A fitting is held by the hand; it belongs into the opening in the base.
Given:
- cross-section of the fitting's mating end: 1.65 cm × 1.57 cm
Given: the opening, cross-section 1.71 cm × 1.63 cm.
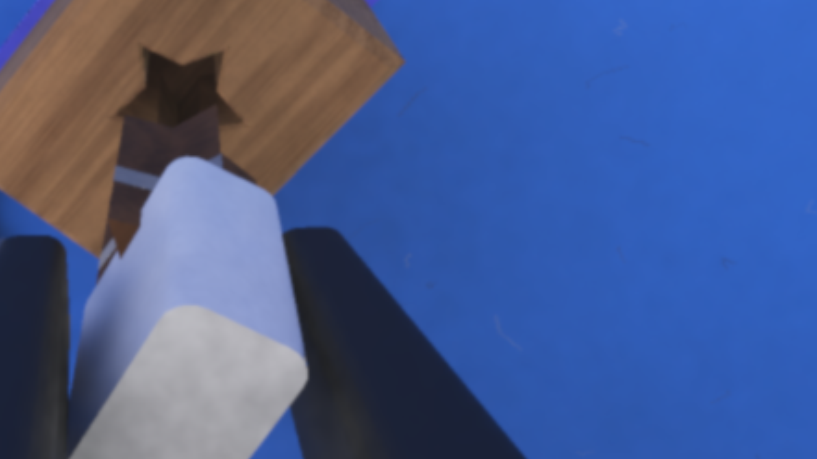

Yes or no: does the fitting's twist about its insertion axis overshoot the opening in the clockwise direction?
No

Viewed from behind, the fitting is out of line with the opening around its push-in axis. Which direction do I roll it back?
Clockwise
